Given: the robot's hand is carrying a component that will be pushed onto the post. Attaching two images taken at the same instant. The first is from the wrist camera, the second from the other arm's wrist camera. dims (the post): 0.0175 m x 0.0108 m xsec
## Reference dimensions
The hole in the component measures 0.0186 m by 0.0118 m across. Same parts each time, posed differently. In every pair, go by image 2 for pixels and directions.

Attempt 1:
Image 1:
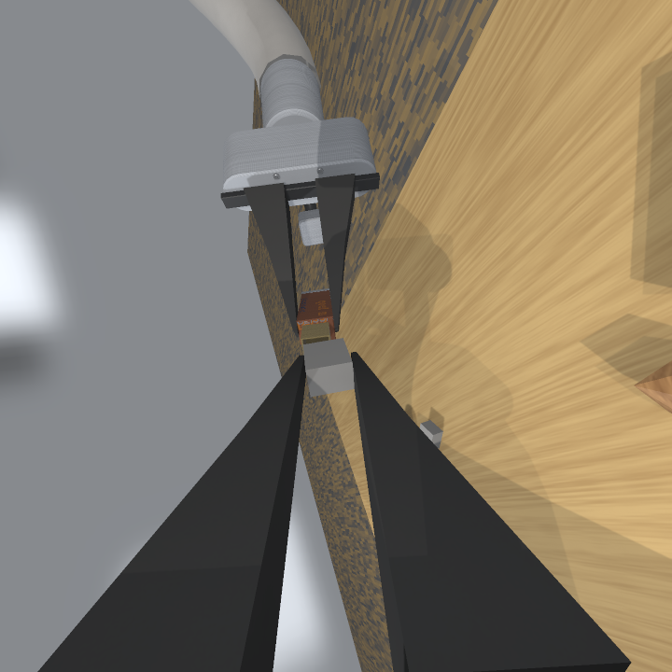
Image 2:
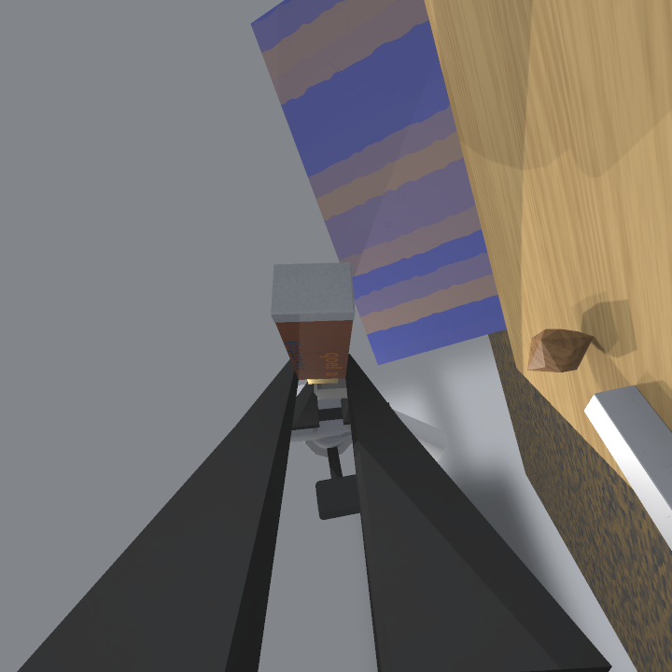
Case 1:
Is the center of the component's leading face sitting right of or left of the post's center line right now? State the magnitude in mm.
4.9 mm right
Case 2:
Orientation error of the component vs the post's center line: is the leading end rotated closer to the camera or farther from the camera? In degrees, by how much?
2 degrees closer
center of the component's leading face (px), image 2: (331, 379)
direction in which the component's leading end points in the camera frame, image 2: [-0.07, -0.36, -0.93]
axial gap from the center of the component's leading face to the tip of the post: 12.3 mm

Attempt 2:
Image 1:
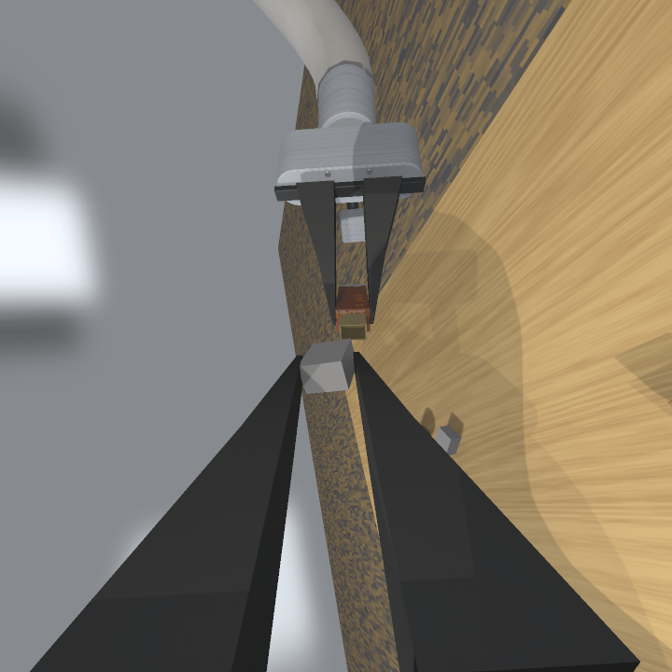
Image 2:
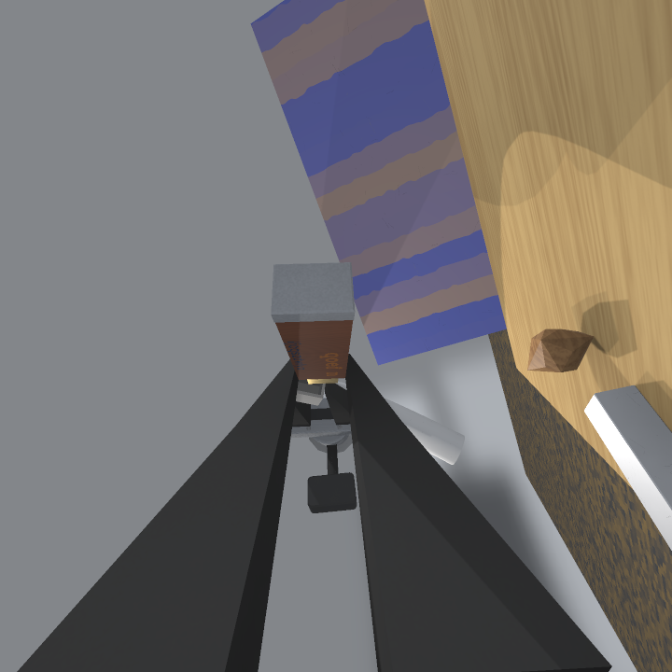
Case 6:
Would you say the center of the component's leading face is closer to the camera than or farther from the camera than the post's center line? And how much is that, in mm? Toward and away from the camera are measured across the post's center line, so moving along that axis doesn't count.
3.4 mm farther
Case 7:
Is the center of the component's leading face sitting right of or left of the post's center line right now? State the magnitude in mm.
10.0 mm left
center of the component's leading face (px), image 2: (309, 383)
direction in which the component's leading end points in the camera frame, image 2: [0.18, -0.40, -0.90]
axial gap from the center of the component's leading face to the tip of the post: 26.5 mm

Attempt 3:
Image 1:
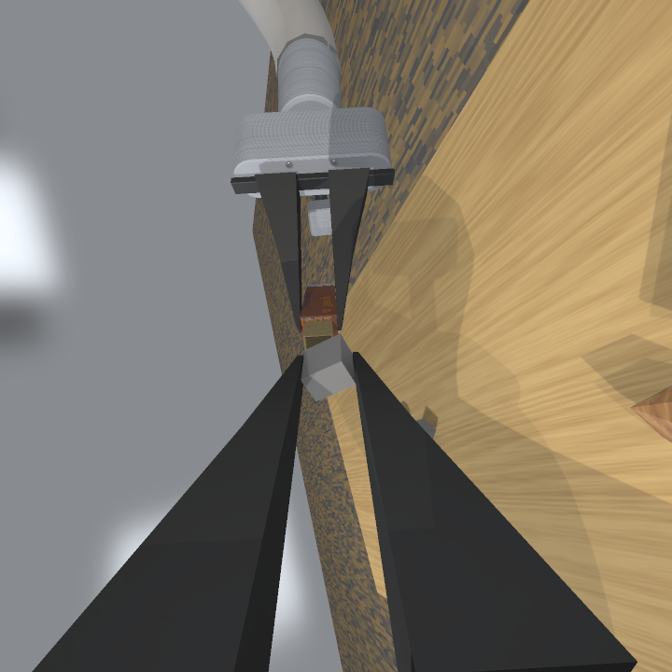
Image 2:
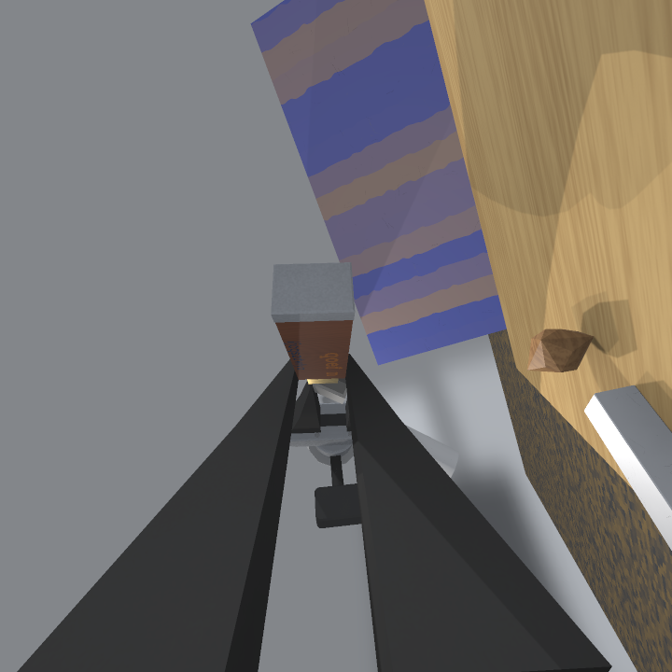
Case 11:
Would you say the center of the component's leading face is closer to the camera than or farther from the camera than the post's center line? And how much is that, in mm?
0.5 mm closer
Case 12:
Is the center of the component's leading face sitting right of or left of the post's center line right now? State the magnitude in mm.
6.2 mm right
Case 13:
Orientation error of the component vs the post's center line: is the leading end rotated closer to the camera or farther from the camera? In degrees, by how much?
3 degrees closer
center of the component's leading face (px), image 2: (333, 380)
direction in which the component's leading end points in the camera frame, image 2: [0.04, -0.35, -0.94]
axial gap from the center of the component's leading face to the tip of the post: 12.3 mm
